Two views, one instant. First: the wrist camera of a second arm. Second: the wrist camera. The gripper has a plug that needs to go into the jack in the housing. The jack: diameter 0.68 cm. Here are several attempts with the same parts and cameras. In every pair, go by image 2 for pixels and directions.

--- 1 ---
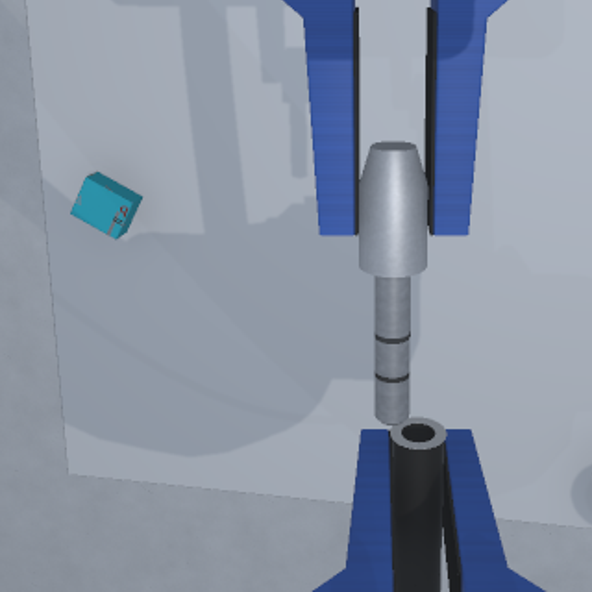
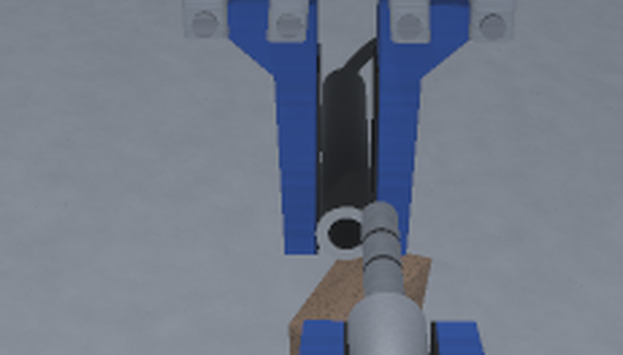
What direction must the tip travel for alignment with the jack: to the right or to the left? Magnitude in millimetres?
Left, 6.0 mm
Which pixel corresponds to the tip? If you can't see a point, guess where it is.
[379, 214]

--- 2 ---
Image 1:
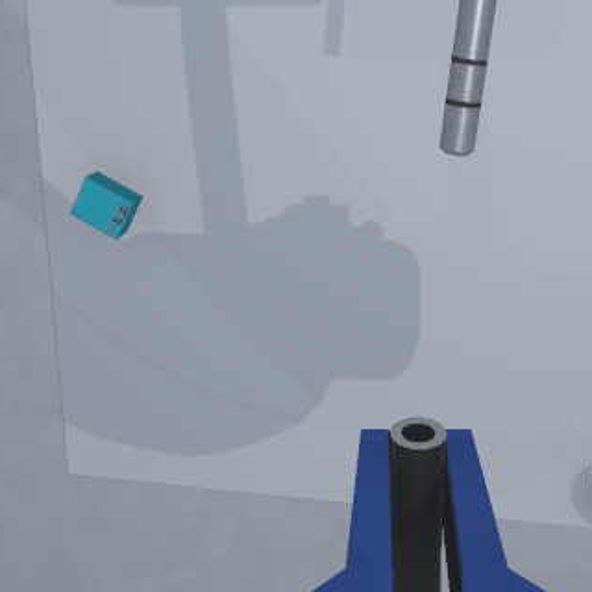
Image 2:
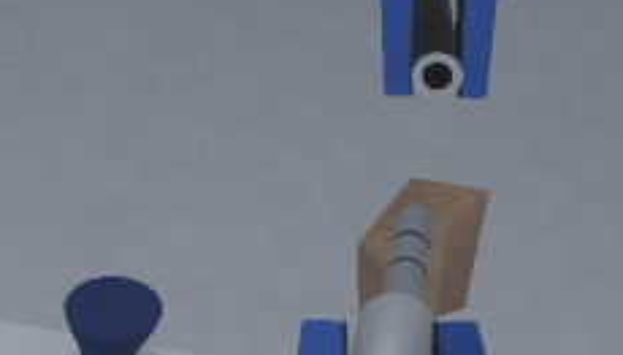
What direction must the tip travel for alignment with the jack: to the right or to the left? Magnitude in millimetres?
Right, 6.1 mm
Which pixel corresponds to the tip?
[415, 217]

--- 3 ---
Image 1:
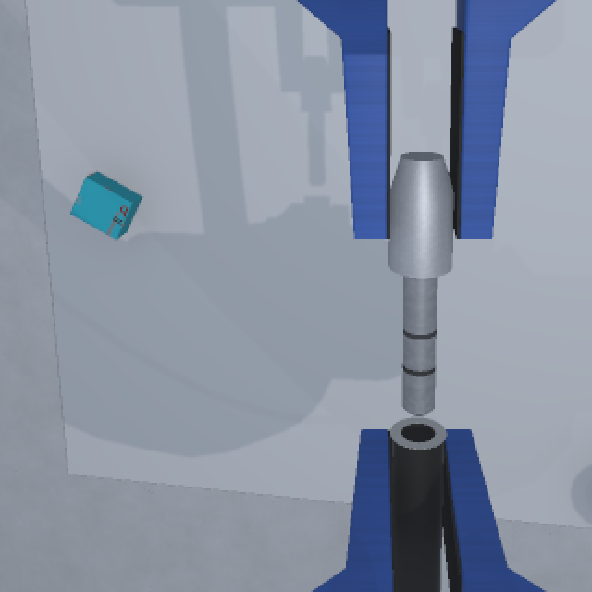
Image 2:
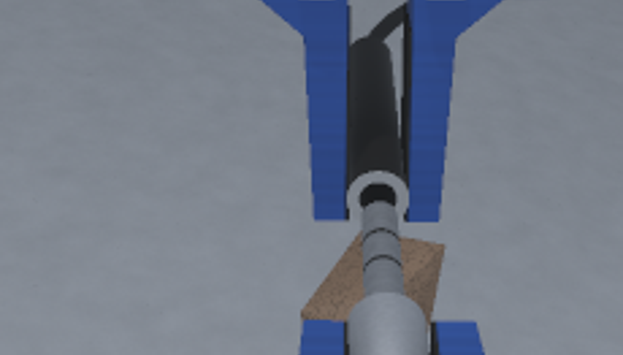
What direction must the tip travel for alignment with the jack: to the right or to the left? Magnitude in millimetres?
0.0 mm
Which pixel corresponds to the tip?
[379, 214]

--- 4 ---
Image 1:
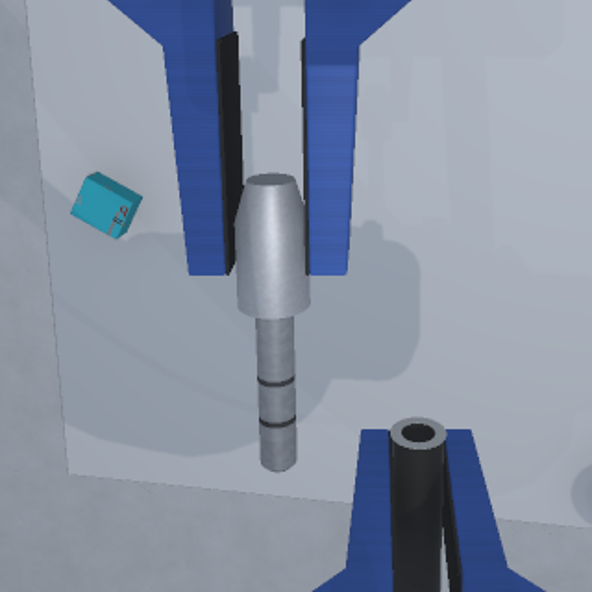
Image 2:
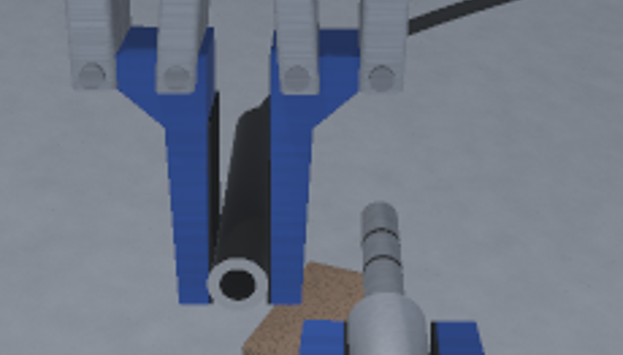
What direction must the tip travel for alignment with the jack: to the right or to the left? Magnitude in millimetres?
Left, 24.7 mm
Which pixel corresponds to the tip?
[379, 214]
